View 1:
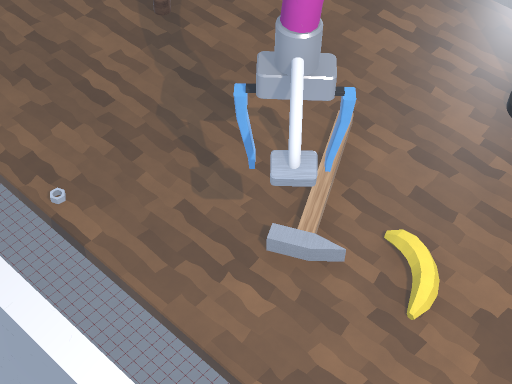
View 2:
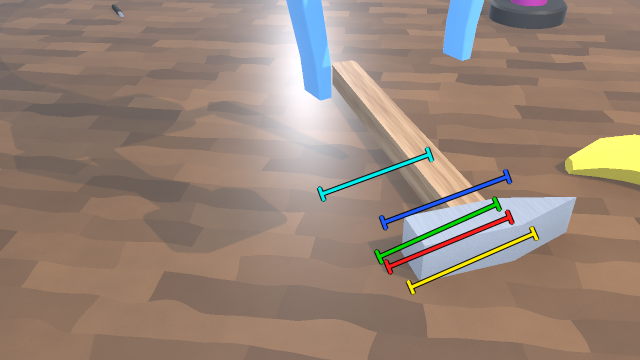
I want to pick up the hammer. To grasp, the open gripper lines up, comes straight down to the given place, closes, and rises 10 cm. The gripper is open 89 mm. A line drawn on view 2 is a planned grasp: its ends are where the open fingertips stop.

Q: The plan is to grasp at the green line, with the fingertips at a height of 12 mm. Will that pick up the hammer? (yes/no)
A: yes
